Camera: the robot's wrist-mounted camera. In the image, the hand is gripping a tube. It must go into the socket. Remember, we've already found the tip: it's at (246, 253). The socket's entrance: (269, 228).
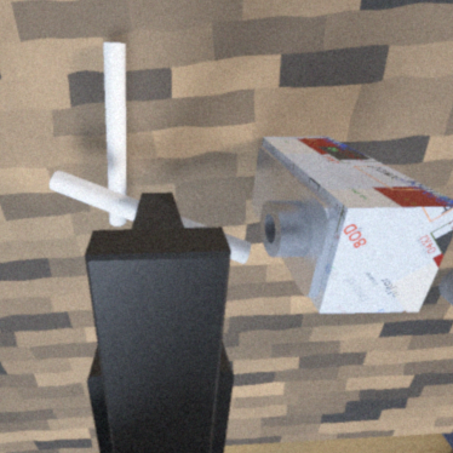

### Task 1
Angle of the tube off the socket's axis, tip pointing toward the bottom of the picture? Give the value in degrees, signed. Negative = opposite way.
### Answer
22
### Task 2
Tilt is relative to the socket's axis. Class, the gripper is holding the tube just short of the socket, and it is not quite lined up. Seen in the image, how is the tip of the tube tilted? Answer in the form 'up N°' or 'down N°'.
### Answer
down 22°
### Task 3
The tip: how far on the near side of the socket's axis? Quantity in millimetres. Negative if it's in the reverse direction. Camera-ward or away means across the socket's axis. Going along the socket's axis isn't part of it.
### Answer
-27.4
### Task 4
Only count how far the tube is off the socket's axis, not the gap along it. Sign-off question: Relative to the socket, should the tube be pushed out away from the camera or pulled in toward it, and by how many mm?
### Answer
In toward the camera, 27.4 mm
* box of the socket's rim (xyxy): [264, 213, 275, 243]
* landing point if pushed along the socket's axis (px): (253, 252)
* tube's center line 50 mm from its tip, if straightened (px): (156, 254)
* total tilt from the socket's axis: 22 deg
